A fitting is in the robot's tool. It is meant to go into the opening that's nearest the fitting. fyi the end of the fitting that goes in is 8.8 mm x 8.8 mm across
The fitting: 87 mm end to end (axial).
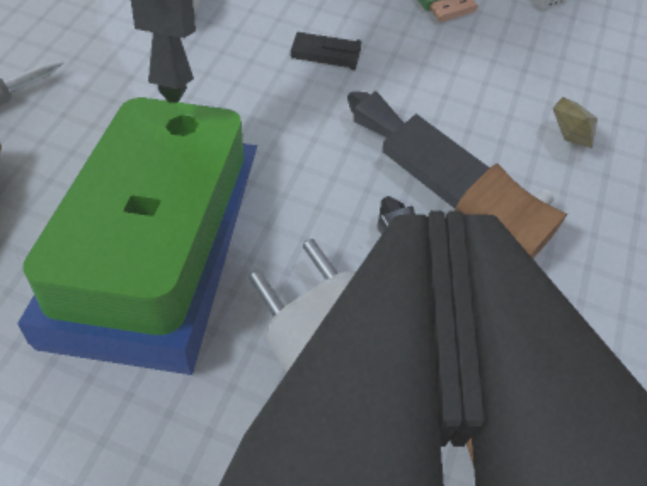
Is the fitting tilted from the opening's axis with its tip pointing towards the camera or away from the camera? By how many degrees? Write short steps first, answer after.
Tip at (173, 100)
30 mm back along its center line: (163, 12)
If it were straight, that would be at (160, 22)
The difference has a component of 11.4 px away from the camera
At about 1.81 px/mm, that's 11.4 / 1.81 = 6.3 mm
Its back end leans asin(6.3 / 30) = 12° that way, so its tip points towards the camera
So: 12° towards
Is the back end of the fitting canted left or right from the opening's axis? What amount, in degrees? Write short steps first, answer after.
Tip at (173, 100)
30 mm back along its center line: (163, 12)
If it were straight, that would be at (160, 22)
The difference has a component of 3.7 px right
At about 3.45 px/mm, that's 3.7 / 3.45 = 1.1 mm
Its back end leans asin(1.1 / 30) = 2° that way, so its tip points left
So: 2° right
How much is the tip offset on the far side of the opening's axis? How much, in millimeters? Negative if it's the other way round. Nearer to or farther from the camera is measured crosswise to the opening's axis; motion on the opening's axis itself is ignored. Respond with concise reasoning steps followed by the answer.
Tip at (173, 100), opening at (182, 125)
Gap along the axis ≈ 8.8 mm
Pushed straight in, it lands at (177, 121)
Its miss has a component of 4.7 px away from the camera
Scale that way ≈ 1.95 px/mm
Offset = 4.7 / 1.95 = 2.4 mm
So: 2.4
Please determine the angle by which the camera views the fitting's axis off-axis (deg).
63
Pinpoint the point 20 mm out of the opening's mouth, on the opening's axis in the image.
(175, 77)
